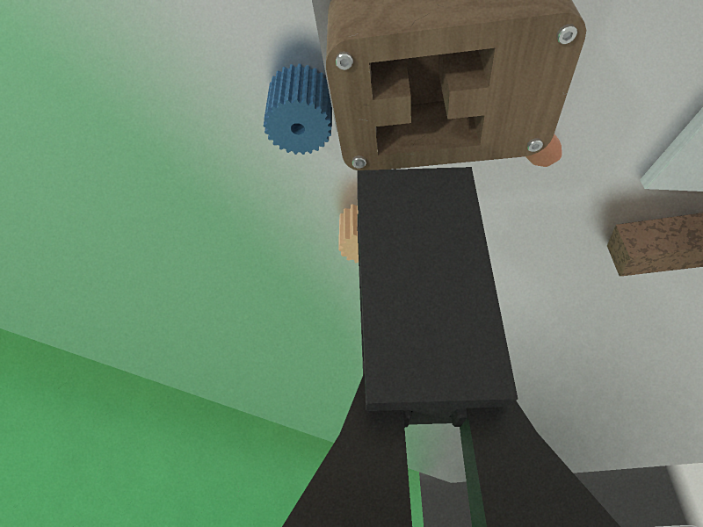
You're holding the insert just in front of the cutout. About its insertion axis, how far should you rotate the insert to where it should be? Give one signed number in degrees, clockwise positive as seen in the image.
-6°

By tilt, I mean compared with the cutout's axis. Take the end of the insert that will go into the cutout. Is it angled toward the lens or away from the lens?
Toward the lens

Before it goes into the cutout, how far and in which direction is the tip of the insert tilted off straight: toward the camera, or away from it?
5° toward the camera

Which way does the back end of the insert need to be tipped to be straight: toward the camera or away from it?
The back end needs to be tipped toward the camera.

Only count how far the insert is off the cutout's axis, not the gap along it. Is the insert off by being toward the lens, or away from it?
Away from the lens, 21 mm.

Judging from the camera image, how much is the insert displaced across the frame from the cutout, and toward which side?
10 mm toward the left

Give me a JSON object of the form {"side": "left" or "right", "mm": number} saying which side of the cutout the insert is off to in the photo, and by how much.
{"side": "left", "mm": 10}

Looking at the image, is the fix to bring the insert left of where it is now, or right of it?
The fix is to bring it right.
